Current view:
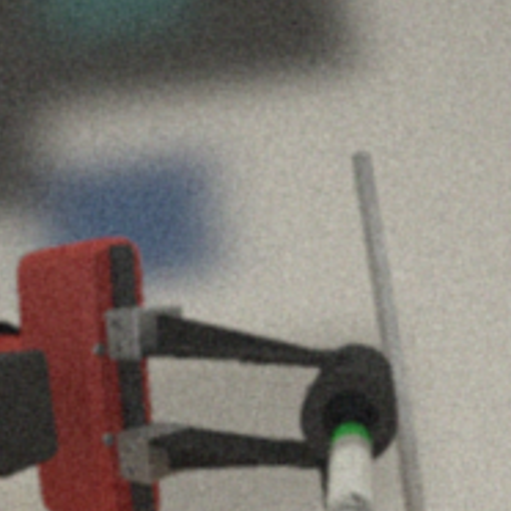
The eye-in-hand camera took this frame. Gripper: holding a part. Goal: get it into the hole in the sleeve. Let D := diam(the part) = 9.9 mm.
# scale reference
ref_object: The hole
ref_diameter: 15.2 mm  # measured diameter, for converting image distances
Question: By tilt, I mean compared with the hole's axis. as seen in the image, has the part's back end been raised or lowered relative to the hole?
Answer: it's been lowered.
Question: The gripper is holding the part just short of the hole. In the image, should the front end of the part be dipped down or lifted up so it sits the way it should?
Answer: down
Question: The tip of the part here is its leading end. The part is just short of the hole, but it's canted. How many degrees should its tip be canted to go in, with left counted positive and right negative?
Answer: -2°
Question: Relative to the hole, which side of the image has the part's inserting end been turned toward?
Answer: Left
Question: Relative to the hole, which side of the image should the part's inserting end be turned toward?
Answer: Right
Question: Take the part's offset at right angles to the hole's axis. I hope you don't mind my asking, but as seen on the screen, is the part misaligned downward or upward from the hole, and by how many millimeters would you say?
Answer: Downward, 4 mm
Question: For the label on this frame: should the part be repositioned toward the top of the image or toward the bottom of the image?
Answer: Top
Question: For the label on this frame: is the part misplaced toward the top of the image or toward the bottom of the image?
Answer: Bottom
